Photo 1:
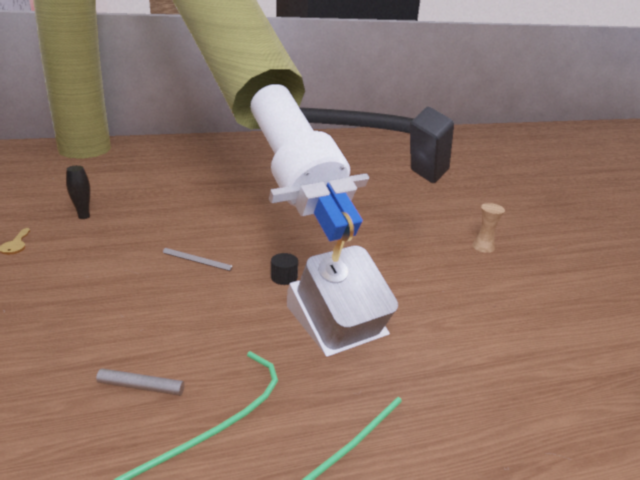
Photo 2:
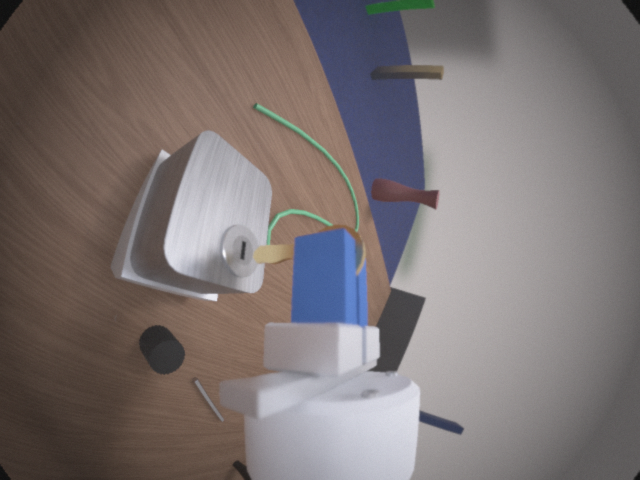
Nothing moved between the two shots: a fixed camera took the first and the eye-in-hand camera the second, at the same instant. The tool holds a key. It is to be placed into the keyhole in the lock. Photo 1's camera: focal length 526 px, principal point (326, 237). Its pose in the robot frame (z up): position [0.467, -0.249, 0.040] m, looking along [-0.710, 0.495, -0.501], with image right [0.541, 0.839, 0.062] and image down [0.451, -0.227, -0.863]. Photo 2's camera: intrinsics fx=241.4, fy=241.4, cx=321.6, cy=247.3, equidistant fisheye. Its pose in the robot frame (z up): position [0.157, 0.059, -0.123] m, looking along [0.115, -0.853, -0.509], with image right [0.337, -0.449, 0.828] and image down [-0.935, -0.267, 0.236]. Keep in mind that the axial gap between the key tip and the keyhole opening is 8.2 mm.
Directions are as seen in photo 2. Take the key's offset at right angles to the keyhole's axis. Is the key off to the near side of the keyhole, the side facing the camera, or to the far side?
near

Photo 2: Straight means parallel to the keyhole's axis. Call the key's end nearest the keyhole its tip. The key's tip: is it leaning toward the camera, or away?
away

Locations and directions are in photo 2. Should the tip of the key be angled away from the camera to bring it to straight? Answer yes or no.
no

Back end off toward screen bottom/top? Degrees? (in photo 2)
Toward screen bottom, 6°

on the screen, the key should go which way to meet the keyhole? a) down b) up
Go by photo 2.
b

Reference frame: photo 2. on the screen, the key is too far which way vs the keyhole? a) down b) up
a
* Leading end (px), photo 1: (334, 260)
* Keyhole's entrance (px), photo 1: (333, 269)
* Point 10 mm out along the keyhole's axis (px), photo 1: (336, 262)
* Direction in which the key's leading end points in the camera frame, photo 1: [-0.19, 0.70, 0.69]
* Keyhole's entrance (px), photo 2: (243, 250)
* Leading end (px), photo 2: (254, 255)
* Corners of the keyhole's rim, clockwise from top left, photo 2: (242, 240), (246, 242), (244, 260), (240, 258)
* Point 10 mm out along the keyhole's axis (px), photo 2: (258, 247)
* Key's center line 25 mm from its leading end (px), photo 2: (299, 255)
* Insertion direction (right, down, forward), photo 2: [-0.90, 0.14, 0.41]
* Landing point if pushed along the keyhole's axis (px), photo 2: (242, 257)
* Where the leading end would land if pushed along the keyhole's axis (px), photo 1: (331, 266)

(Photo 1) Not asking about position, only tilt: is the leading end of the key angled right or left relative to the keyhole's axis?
Right

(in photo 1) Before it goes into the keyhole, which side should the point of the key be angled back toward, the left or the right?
It should be angled back toward the left.
